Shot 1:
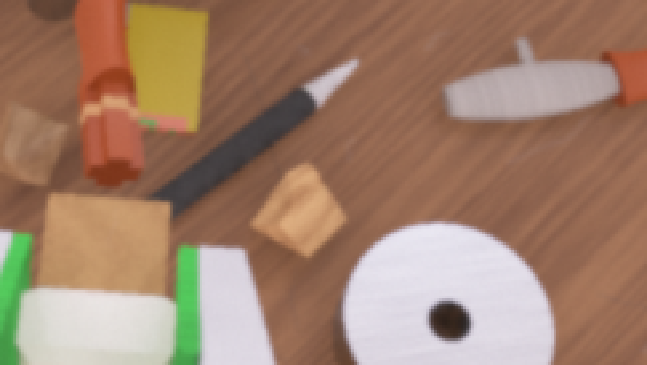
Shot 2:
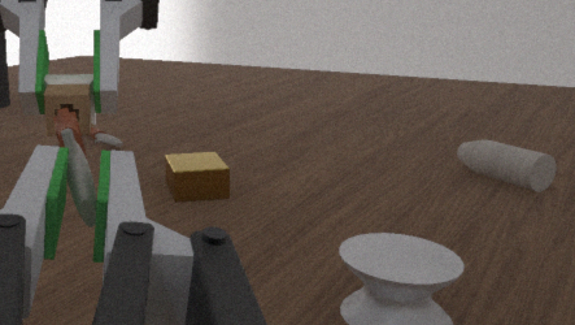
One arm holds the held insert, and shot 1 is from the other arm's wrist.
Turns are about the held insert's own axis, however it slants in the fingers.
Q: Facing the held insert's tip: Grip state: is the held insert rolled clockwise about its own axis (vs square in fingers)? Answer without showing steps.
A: Yes
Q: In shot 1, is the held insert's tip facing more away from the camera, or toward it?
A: Toward
